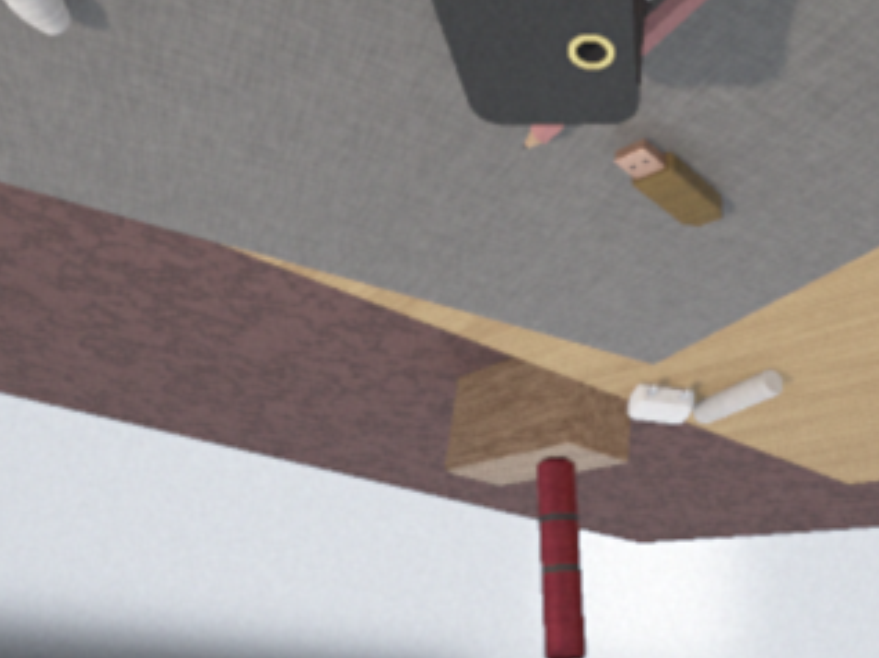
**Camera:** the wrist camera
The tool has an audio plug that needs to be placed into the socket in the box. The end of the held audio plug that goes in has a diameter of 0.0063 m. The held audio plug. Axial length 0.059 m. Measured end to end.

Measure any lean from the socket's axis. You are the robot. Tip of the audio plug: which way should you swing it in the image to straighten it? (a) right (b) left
a
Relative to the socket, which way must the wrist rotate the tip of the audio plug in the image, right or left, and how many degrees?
Right, 9 degrees
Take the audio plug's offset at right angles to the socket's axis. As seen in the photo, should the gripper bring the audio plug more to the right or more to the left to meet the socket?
It should bring it more to the left.
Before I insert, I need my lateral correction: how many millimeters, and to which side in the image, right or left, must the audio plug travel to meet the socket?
0.9 mm, left
